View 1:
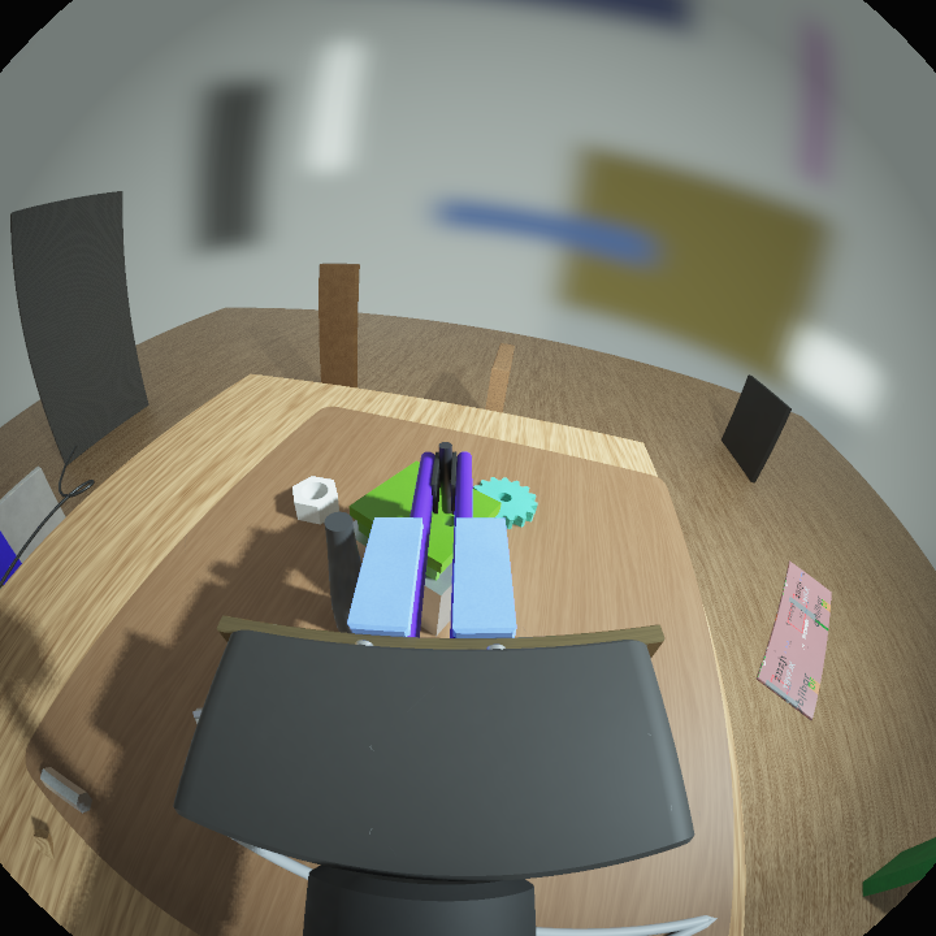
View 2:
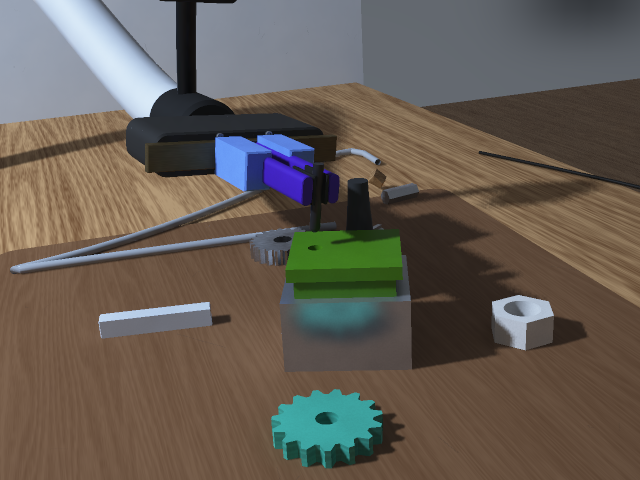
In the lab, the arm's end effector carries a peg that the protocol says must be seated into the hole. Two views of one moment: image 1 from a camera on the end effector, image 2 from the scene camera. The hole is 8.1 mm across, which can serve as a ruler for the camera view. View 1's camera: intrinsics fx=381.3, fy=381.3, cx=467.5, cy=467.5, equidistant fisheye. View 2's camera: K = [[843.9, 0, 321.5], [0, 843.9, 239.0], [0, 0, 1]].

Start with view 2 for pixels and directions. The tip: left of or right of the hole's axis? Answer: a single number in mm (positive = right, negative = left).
0.2
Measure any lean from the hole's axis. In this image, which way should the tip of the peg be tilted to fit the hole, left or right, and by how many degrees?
Right, 6 degrees
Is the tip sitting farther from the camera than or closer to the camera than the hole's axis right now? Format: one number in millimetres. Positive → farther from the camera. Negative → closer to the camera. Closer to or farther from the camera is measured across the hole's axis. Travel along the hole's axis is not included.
3.4
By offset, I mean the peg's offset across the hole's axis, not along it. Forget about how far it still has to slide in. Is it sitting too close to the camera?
No
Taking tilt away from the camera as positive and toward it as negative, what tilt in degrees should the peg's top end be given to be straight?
-3°
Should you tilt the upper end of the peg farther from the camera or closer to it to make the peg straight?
closer
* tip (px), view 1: [448, 512]
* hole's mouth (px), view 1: [450, 520]
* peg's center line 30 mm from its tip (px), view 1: [445, 462]
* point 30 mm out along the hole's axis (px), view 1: [456, 474]
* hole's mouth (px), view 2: [315, 247]
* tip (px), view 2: [314, 232]
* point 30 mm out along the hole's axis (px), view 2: [312, 196]
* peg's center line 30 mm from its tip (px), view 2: [317, 179]
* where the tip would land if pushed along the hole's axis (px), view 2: [315, 245]
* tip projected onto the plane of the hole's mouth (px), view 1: [446, 524]
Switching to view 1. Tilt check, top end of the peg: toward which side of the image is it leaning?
Left
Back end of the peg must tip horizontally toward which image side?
Right
